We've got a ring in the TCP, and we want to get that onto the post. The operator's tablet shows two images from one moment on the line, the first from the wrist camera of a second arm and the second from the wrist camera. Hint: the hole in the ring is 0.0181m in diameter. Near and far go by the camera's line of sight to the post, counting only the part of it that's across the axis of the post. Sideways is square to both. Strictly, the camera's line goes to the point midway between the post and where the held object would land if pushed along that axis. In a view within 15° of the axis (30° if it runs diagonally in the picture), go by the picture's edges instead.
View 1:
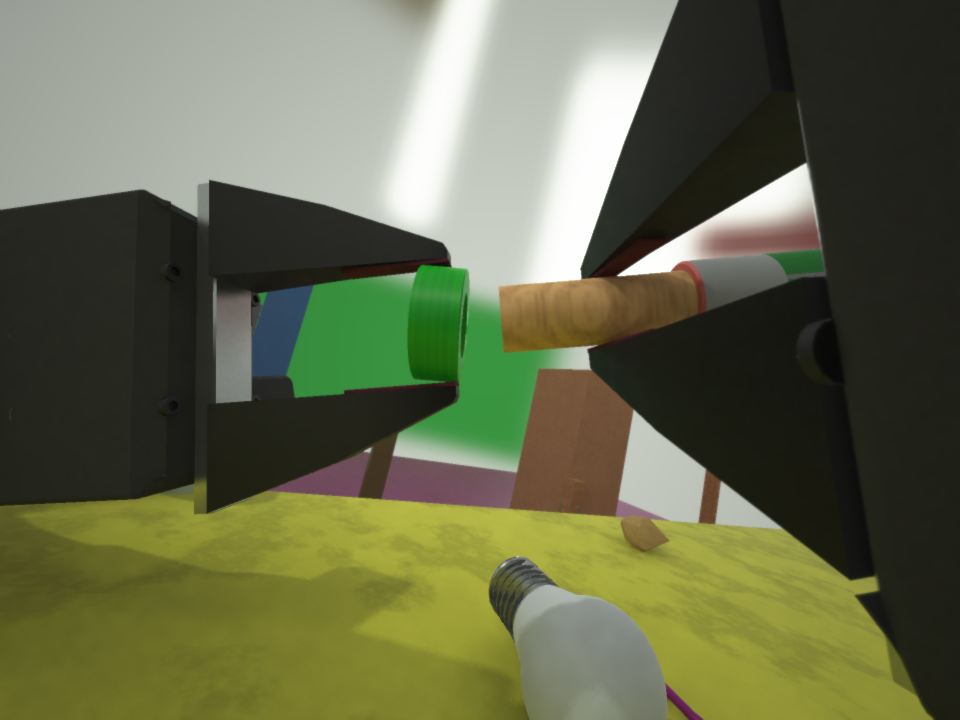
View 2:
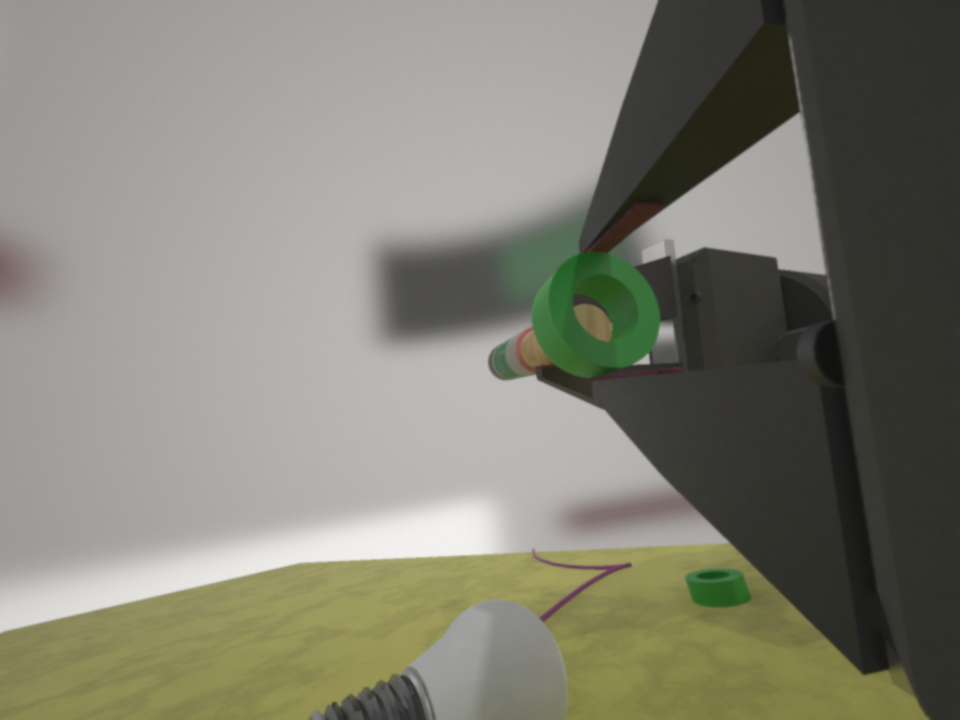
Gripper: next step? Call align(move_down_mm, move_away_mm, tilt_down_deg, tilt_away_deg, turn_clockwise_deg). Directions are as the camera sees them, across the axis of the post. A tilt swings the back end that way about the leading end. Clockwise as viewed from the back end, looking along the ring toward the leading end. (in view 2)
align(2.4, 5.9, 7, -6, 0)
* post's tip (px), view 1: (501, 319)
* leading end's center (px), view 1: (464, 326)
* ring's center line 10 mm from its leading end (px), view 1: (427, 323)
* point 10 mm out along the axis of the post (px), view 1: (462, 323)
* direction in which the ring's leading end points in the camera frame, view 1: [1.00, 0.08, 0.00]
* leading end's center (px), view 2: (582, 323)
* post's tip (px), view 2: (587, 330)
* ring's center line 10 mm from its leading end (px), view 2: (602, 310)
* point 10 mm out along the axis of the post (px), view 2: (603, 324)
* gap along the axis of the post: 10.2 mm
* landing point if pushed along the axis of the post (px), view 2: (568, 330)
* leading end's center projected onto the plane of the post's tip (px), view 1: (501, 323)
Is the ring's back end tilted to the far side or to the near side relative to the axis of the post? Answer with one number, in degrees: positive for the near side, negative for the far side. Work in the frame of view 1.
1.9
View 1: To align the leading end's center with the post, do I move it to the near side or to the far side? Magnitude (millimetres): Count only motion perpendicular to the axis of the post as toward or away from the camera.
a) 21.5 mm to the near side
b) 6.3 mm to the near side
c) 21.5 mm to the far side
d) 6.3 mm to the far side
b
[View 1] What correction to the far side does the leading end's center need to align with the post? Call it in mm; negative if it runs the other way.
-6.3
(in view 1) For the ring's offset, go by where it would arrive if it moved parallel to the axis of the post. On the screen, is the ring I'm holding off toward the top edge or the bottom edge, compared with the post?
bottom
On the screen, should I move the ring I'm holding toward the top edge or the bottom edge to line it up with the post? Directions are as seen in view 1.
top
